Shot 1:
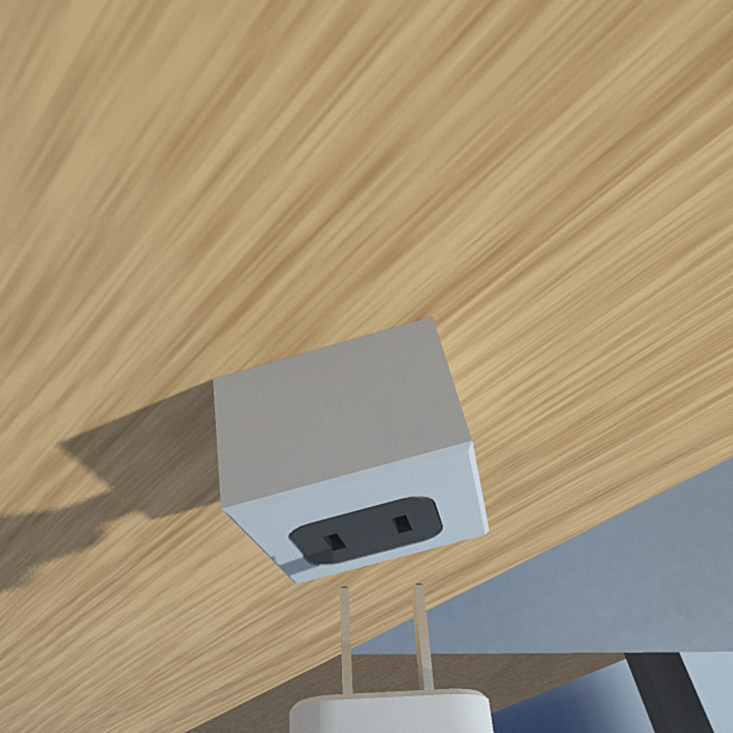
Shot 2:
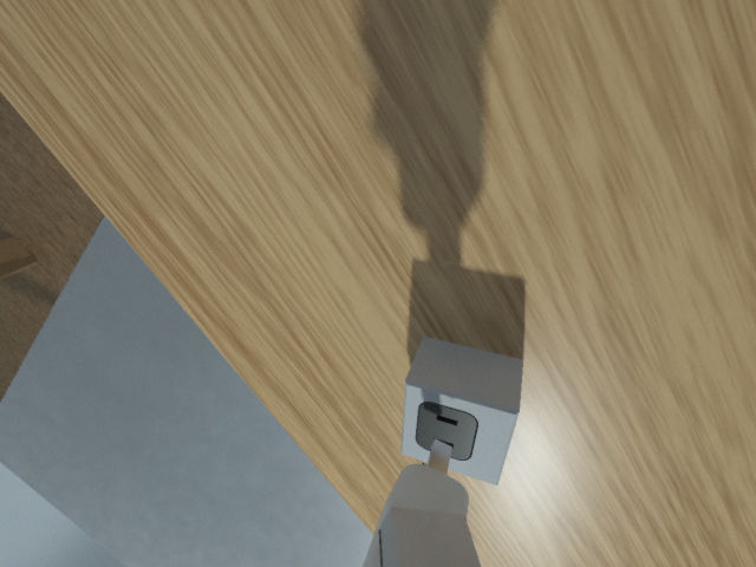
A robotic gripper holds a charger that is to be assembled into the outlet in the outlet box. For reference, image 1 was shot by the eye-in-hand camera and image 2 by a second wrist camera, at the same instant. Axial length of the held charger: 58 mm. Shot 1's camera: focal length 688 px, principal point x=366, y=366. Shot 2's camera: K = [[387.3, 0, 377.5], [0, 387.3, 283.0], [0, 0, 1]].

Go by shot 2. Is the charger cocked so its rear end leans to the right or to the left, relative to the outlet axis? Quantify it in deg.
1° right
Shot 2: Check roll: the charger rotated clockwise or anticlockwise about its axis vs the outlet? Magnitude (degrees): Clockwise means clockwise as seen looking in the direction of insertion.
14° clockwise
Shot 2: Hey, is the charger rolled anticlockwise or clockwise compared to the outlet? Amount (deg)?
14° clockwise
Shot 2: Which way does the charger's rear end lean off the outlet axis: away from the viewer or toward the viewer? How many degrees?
7° toward
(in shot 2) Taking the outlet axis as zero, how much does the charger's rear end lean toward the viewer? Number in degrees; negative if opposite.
7
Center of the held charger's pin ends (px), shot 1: x=380, y=590
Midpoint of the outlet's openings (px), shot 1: x=368, y=533
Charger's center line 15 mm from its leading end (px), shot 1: x=386, y=683
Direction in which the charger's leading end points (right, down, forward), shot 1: [-0.05, -0.80, 0.60]
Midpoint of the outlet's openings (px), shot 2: x=445, y=432
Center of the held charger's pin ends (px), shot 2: x=436, y=455
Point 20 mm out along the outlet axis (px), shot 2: x=432, y=481
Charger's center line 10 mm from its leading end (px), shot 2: x=430, y=479
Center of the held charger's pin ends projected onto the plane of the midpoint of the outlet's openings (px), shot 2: x=442, y=431
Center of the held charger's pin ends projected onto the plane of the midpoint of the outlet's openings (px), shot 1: x=369, y=535
